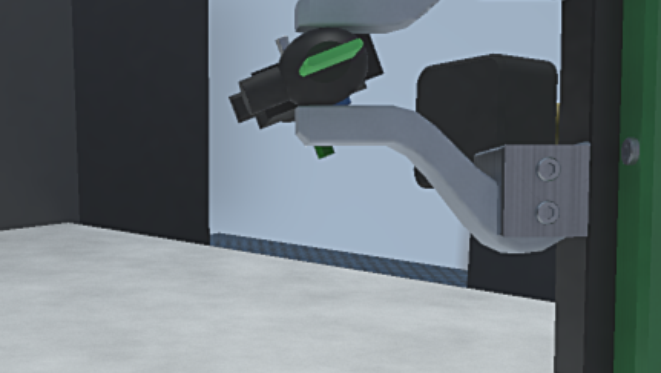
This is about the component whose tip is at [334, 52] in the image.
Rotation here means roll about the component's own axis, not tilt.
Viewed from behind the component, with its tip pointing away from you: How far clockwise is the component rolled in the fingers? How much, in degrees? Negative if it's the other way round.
21
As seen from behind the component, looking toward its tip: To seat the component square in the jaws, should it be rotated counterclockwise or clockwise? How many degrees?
21 deg counterclockwise
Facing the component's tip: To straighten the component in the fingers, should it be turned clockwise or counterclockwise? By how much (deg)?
21 deg clockwise
